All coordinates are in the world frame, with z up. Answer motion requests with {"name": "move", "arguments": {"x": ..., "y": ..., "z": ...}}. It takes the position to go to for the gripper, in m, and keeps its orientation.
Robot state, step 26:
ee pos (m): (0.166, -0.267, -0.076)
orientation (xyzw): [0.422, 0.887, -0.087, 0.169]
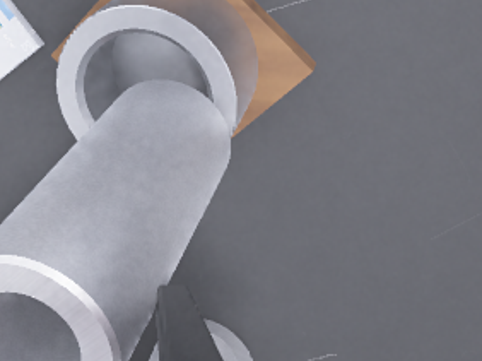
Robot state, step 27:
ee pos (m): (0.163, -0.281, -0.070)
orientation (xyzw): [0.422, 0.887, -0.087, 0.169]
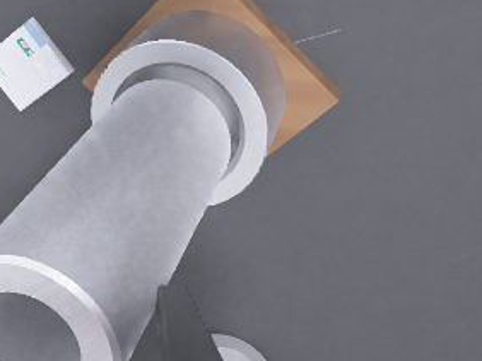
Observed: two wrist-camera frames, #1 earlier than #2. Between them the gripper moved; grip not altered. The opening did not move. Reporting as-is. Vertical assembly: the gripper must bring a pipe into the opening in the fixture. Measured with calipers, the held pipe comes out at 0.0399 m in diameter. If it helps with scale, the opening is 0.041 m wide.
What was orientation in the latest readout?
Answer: [0.422, 0.887, -0.087, 0.169]

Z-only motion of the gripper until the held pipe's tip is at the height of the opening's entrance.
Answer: {"name": "move", "arguments": {"x": 0.163, "y": -0.281, "z": -0.078}}

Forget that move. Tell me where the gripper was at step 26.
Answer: (0.166, -0.267, -0.076)

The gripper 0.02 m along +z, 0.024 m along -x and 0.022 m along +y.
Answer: {"name": "move", "arguments": {"x": 0.139, "y": -0.259, "z": -0.050}}
